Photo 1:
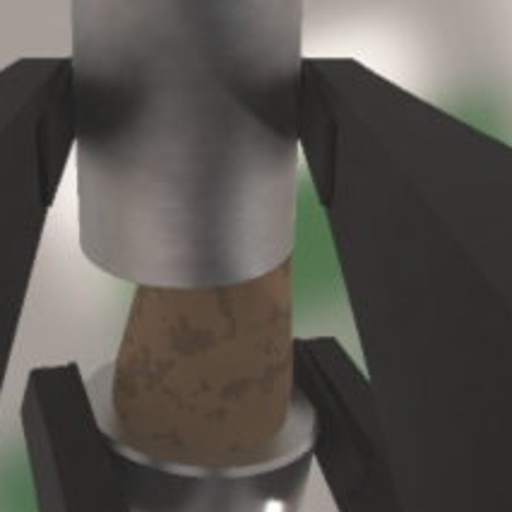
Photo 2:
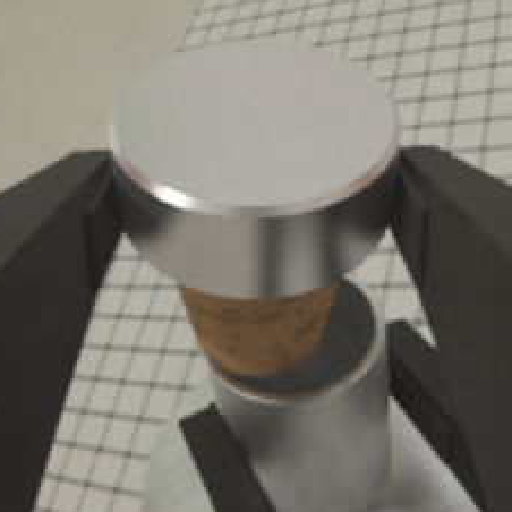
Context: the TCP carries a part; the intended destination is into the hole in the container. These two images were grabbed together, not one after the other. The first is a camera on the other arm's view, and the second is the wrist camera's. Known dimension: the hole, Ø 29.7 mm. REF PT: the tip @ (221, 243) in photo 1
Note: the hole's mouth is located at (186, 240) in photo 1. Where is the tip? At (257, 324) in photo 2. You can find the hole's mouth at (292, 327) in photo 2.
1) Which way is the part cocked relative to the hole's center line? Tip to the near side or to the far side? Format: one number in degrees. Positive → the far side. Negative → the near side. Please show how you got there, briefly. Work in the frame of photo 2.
If it were straight, the part would be seen about 41° from end-on
It's seen about 39° from end-on
Its tail end leans 41 - 39 = 2° to the near side, so its tip points to the far side
Answer: 2

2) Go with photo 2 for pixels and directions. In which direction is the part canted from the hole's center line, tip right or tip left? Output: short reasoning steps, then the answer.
Tip at (257, 324)
30 mm back along its center line: (255, 198)
If it were straight, that would be at (229, 196)
The difference has a component of 25.7 px right
At about 6.61 px/mm, that's 25.7 / 6.61 = 3.9 mm
Its tail end leans asin(3.9 / 30) = 7° that way, so its tip points left
Answer: left
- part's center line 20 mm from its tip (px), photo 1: (206, 354)
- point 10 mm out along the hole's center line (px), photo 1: (186, 297)
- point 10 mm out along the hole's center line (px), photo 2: (285, 289)
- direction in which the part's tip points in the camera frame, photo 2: [0.00, 0.78, 0.62]
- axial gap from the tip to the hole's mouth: 1.7 mm
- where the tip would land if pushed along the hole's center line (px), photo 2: (259, 330)
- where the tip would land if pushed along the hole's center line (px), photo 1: (221, 233)
